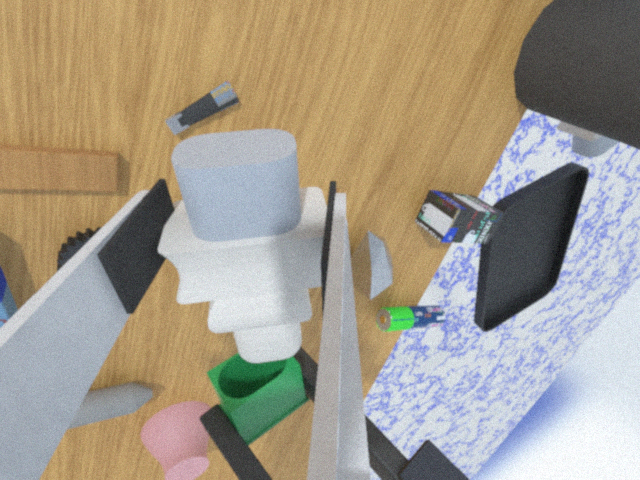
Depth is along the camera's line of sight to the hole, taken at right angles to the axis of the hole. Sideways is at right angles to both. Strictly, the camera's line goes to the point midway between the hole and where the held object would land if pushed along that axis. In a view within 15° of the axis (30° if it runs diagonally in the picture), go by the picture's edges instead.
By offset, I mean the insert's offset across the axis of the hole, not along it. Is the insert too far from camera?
Yes

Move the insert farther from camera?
No

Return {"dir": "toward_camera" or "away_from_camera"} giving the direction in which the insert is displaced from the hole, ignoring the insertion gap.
{"dir": "away_from_camera"}

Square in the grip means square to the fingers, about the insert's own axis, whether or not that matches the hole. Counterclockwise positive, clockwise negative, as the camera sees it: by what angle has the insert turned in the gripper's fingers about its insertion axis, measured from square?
13°

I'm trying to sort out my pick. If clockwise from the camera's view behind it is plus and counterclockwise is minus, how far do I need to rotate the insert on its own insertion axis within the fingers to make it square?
13°

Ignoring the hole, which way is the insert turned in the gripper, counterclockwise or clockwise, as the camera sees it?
It's turned counterclockwise in the gripper.

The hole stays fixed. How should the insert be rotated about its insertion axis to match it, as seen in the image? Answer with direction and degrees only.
counterclockwise 28 degrees

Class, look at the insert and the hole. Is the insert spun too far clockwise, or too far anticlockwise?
clockwise

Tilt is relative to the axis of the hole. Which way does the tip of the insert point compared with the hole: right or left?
Left

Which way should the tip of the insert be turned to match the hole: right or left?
Right

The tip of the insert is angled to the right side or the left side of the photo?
It is angled to the left side.

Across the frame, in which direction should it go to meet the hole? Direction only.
left

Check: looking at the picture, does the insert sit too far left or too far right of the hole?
Too far right
